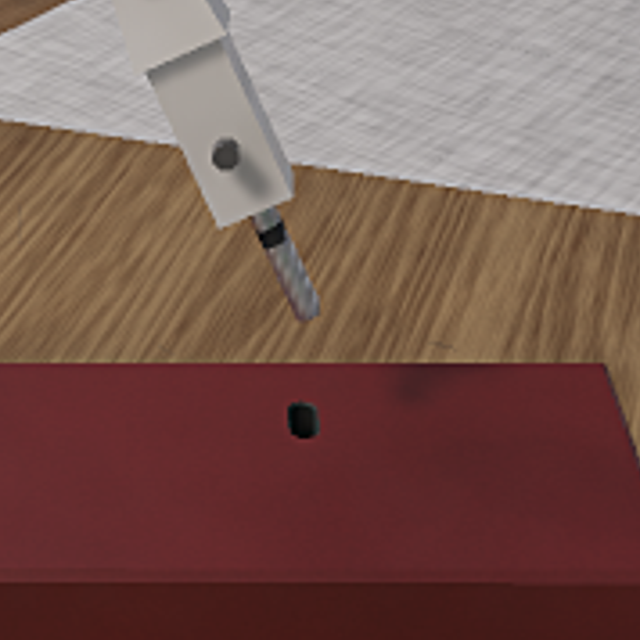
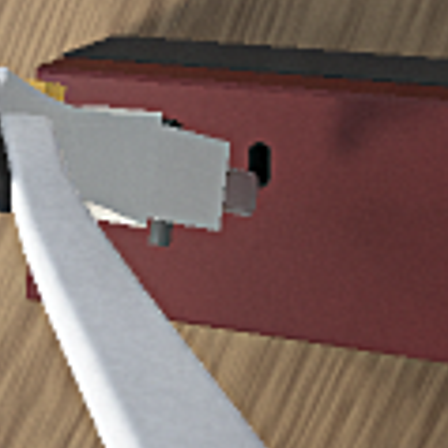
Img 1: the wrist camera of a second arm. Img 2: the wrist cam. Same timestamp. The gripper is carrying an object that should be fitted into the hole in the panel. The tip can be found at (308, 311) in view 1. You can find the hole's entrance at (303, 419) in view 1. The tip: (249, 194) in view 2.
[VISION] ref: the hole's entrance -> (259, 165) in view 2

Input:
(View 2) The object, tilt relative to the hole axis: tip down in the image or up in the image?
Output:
Down
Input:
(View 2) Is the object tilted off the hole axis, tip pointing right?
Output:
Yes
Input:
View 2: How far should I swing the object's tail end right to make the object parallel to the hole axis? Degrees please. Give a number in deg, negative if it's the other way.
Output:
24
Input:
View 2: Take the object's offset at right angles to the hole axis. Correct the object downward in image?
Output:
No
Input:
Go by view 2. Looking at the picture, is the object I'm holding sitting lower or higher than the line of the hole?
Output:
lower
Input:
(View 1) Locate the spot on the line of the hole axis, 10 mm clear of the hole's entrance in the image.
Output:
(305, 350)
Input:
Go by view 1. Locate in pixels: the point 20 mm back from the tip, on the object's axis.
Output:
(237, 158)
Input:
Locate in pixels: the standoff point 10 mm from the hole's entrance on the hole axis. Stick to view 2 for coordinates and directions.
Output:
(253, 175)
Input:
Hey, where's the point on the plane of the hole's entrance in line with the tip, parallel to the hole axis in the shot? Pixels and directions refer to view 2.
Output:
(259, 175)
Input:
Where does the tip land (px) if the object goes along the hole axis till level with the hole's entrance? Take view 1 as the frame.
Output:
(304, 428)
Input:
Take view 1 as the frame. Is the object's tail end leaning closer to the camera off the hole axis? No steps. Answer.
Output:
No
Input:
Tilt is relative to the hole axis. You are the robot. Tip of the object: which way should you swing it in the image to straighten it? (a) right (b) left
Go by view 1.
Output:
b
